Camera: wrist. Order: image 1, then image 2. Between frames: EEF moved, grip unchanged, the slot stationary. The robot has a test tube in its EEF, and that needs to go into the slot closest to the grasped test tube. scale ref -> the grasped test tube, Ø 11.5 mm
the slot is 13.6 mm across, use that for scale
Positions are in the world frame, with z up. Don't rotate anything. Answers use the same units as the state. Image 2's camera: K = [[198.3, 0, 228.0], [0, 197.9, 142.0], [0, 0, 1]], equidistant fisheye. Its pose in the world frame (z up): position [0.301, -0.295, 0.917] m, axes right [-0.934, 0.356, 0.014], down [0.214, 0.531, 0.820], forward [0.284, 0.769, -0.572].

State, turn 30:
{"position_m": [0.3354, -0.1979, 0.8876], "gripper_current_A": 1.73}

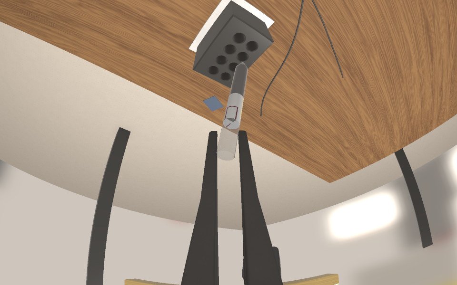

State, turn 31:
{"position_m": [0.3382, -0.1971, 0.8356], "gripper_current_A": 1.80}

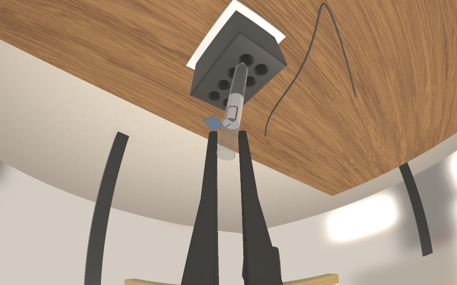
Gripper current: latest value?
1.80 A
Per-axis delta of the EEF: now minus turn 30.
[0.0028, 0.0008, -0.0520]
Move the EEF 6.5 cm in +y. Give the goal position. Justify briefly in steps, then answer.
Now at [0.3382, -0.1971, 0.8356]
Move by [0.0000, 0.0650, 0.0000]
x: 0.3382 + 0.0000 = 0.3382
y: -0.1971 + 0.0650 = -0.1321
z: 0.8356 + 0.0000 = 0.8356
Final answer: [0.3382, -0.1321, 0.8356]
